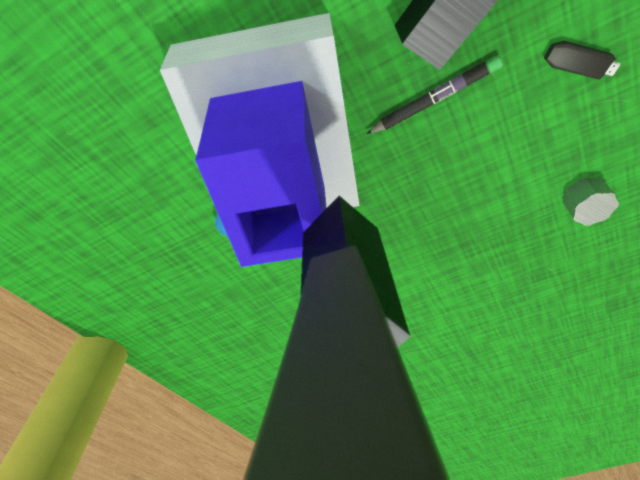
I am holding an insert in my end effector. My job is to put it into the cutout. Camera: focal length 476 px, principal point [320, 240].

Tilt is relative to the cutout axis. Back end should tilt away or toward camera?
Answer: away
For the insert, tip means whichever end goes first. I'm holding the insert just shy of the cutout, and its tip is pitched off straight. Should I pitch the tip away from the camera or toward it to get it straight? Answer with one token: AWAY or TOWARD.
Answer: TOWARD
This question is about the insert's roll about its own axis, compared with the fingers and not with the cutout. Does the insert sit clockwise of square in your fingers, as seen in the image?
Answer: No
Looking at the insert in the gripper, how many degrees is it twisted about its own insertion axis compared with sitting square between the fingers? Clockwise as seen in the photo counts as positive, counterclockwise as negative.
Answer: -30°
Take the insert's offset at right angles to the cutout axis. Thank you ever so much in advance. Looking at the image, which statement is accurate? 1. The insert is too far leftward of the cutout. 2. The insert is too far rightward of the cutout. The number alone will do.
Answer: 2
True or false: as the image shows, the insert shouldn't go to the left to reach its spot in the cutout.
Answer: False
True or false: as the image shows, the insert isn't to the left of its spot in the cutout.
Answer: True
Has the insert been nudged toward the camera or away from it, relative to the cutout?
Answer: Toward it
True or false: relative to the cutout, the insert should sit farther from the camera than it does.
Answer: True
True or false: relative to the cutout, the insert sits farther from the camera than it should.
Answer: False
